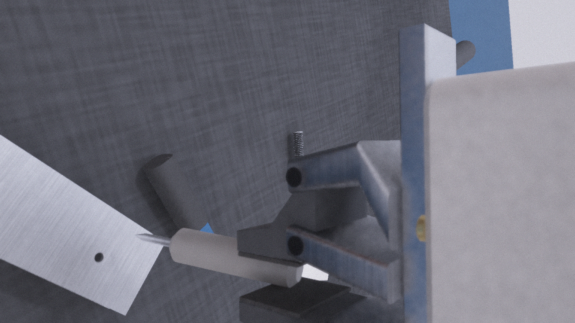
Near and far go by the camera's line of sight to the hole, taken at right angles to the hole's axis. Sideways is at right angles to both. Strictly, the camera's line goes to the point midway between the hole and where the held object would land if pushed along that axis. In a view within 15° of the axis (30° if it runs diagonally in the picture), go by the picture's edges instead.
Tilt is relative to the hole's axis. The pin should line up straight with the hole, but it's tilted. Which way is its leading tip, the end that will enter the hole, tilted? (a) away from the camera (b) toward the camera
b
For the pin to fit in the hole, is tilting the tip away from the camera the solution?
Yes
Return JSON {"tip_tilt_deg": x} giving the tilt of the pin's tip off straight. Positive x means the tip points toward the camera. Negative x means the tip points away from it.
{"tip_tilt_deg": 21}
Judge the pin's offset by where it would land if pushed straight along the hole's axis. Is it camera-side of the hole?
No.
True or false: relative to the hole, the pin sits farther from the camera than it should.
True
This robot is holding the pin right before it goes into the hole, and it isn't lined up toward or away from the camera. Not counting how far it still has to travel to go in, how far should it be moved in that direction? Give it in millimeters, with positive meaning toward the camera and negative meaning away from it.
+3.2 mm
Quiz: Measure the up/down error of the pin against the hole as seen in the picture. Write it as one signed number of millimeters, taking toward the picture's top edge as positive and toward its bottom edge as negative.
+9.2 mm
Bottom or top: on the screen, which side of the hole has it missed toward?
top
